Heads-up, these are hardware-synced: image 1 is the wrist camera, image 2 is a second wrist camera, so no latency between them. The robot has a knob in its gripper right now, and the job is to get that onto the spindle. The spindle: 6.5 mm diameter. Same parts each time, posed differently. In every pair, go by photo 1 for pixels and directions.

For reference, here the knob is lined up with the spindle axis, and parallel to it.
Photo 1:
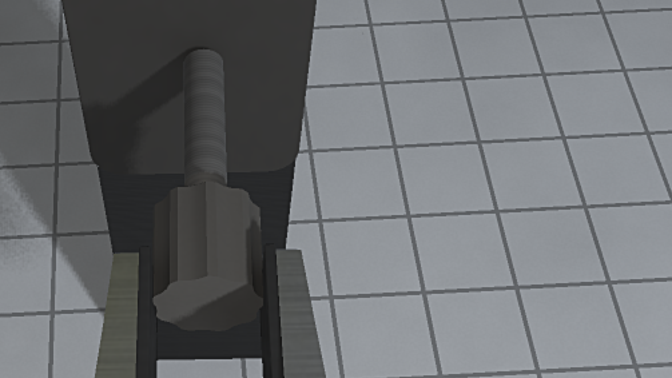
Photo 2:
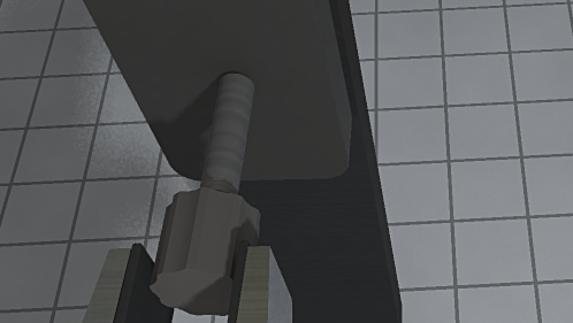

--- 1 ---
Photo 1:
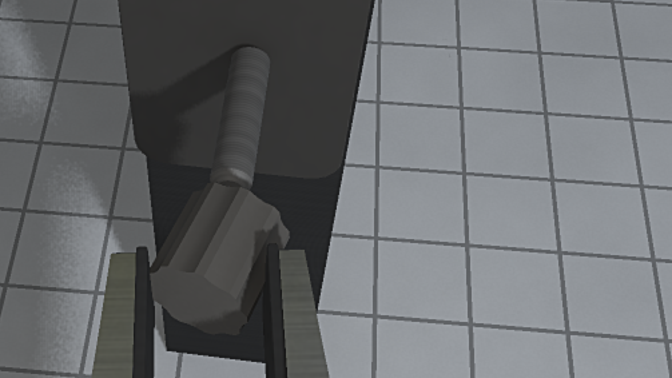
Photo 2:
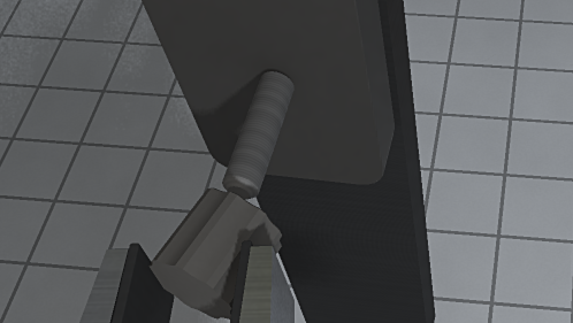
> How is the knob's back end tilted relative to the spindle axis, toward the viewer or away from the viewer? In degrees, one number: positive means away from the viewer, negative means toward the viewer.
0.9
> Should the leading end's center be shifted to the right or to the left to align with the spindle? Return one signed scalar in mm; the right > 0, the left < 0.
-2.2
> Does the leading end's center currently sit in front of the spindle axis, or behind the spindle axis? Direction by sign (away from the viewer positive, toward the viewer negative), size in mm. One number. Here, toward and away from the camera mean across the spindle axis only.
0.2
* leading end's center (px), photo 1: [240, 217]
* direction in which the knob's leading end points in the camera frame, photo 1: [0.42, -0.79, 0.45]
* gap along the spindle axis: 4.9 mm

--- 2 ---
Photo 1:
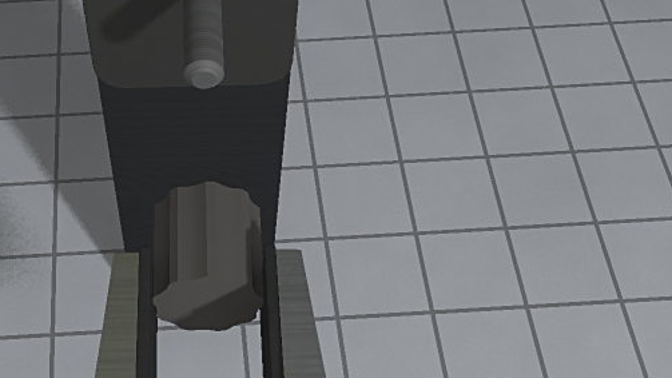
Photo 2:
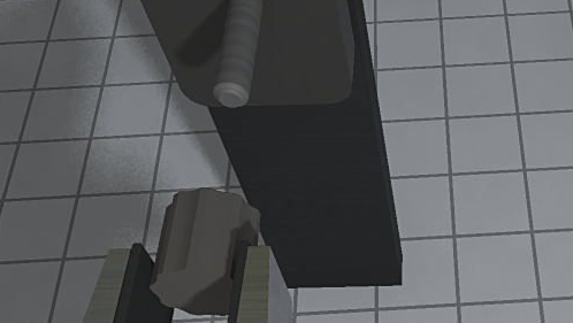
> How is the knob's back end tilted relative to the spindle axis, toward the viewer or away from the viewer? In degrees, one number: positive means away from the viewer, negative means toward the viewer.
0.0
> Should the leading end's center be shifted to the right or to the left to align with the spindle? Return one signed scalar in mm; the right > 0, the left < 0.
0.2
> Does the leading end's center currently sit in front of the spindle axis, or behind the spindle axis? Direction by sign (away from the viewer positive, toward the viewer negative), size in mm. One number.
2.4
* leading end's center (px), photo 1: [206, 212]
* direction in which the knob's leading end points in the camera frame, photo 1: [-0.01, -0.87, 0.50]
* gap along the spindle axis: 24.1 mm
